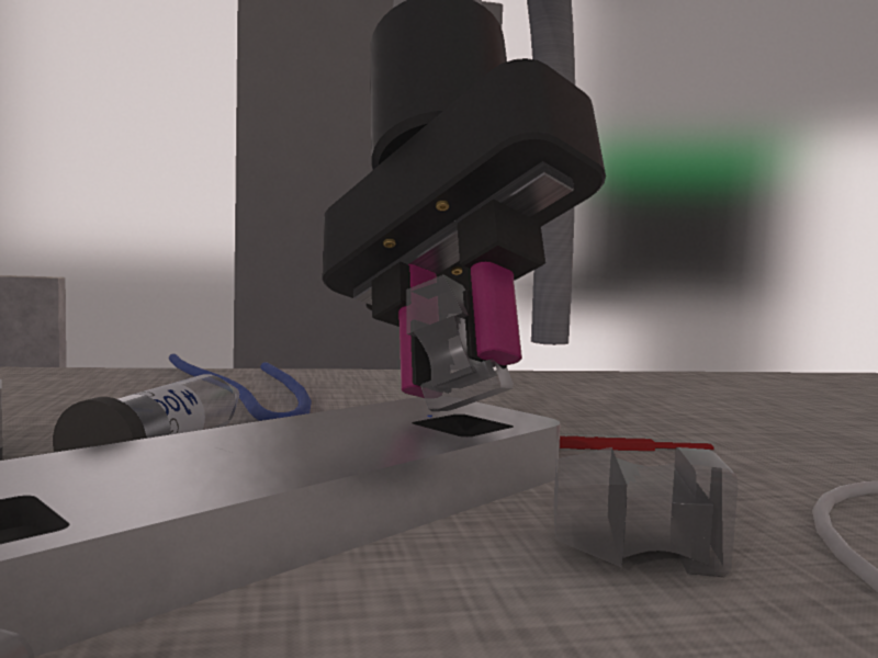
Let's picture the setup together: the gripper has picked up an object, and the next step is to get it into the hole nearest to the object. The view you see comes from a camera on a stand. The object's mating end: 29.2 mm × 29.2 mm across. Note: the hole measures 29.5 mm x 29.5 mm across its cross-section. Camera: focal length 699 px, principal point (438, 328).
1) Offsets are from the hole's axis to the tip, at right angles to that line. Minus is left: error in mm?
3.6 mm

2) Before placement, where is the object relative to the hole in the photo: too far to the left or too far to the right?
It's too far to the right.

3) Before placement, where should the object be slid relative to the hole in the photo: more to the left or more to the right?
It should be slid more to the left.

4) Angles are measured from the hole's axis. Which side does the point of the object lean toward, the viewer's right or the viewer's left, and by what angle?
The viewer's right, 21°

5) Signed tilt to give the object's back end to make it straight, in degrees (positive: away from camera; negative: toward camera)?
-16°

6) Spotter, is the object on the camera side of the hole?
No

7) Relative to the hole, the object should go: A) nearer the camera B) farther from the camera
A

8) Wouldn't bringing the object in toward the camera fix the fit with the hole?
Yes
